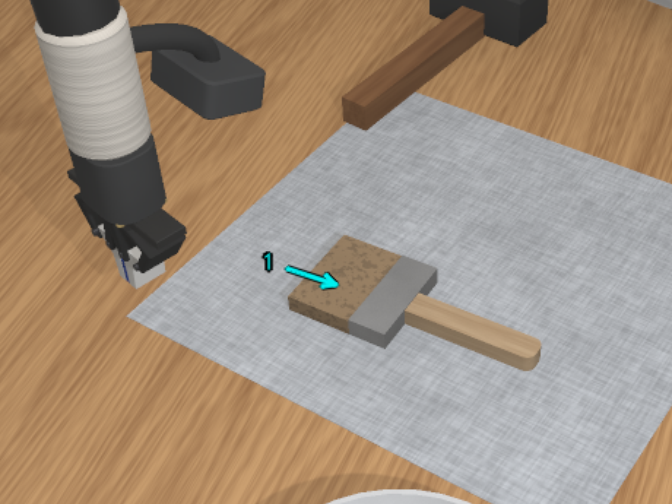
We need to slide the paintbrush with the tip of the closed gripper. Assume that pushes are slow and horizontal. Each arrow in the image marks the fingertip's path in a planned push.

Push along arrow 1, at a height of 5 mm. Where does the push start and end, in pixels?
From [287, 268] to [335, 284]

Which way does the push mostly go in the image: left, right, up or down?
right

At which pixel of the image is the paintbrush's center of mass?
[397, 302]

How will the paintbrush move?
It slides along with almost no turn.
